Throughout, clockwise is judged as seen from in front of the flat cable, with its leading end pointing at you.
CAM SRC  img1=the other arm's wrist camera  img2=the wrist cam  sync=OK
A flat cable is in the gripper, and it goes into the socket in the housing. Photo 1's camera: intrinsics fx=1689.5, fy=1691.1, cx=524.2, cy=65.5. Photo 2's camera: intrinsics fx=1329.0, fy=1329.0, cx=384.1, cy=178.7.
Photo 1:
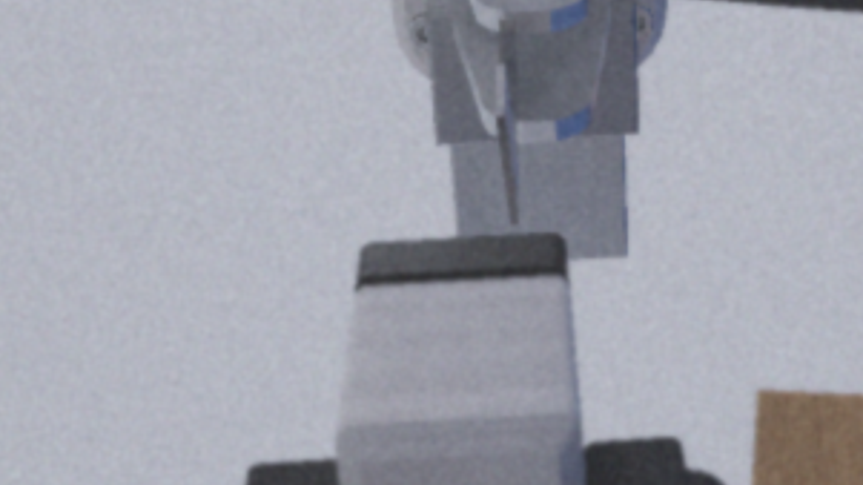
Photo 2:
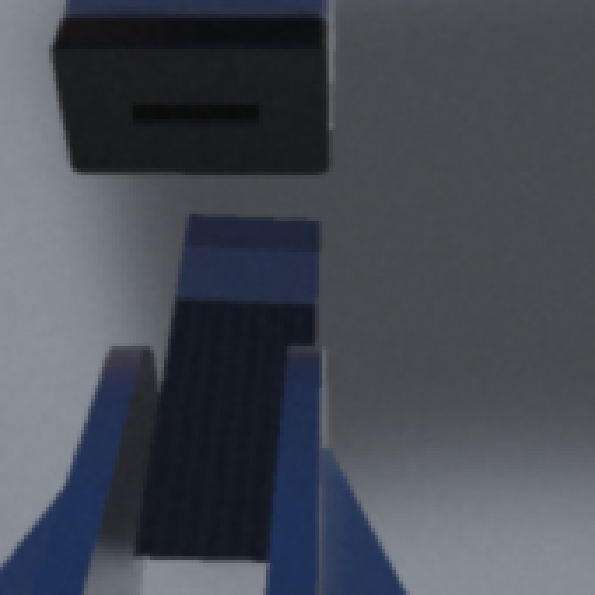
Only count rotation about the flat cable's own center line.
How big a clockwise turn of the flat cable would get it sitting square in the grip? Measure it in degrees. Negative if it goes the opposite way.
+4
